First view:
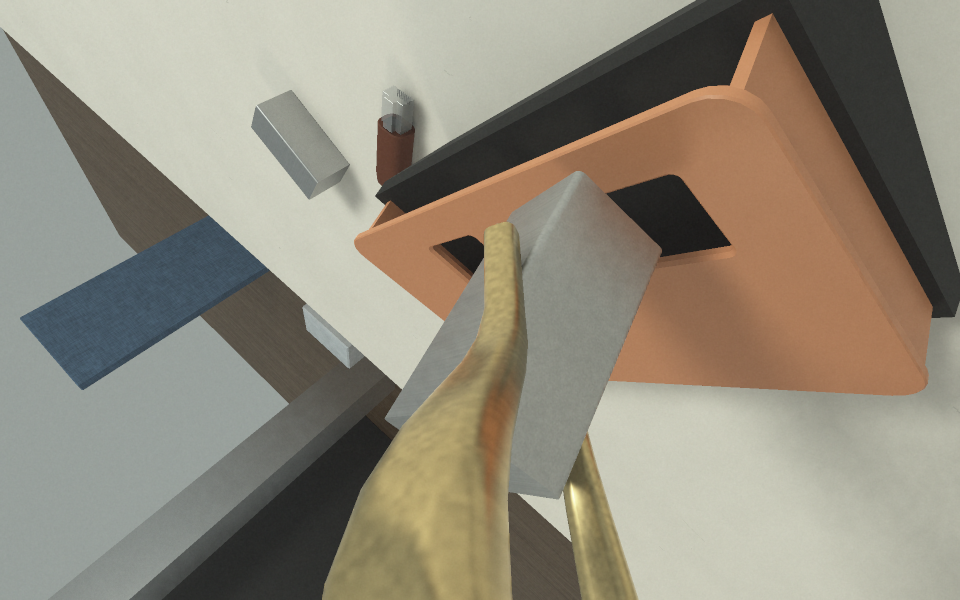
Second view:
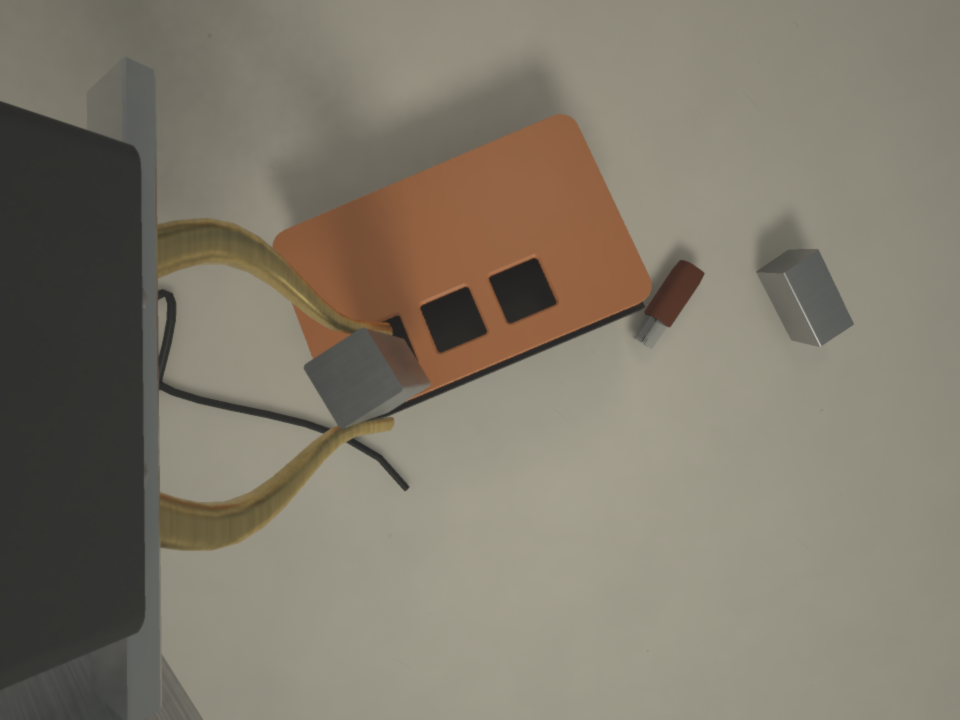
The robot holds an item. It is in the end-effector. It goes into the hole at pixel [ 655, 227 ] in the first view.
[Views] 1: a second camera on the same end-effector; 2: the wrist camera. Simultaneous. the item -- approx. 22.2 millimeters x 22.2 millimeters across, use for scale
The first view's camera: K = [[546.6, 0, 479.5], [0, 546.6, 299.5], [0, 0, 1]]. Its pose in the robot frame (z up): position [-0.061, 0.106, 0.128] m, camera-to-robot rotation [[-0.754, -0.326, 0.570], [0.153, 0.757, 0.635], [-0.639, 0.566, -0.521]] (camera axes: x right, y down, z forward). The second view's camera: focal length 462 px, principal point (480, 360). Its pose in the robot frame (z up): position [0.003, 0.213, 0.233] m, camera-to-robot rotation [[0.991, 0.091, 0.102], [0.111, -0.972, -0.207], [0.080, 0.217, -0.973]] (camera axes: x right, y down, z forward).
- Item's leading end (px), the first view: (582, 232)
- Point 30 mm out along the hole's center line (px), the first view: (606, 348)
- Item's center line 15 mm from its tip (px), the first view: (551, 291)
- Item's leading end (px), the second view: (393, 375)
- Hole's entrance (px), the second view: (383, 347)
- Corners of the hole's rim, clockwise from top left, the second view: (349, 333), (398, 313), (418, 362), (368, 383)
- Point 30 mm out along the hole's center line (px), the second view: (362, 337)
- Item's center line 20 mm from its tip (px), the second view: (379, 376)
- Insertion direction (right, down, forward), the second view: [0.05, 0.10, 0.99]
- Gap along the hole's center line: 13.1 mm
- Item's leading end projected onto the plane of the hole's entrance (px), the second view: (401, 377)
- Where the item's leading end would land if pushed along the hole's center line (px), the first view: (606, 182)
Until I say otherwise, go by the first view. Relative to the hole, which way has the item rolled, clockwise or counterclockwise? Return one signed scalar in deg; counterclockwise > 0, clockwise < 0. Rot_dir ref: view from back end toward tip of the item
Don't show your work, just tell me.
9
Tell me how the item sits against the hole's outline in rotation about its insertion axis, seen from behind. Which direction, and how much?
Counterclockwise, 9 degrees
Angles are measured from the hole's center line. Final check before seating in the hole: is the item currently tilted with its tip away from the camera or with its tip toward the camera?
It is tilted with its tip 4° away from the camera.
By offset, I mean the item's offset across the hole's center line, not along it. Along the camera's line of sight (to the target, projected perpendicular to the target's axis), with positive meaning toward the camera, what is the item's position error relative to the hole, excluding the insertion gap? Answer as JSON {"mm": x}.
{"mm": 7.7}
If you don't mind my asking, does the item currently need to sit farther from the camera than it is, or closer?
farther
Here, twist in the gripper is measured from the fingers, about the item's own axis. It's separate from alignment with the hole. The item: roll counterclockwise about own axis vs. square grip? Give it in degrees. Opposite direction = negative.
31
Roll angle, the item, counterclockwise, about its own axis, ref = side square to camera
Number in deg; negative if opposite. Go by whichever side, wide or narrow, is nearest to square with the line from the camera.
-25
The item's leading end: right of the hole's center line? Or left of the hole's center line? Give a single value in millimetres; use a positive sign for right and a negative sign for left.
-12.8
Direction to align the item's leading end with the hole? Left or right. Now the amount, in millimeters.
12.8 mm right
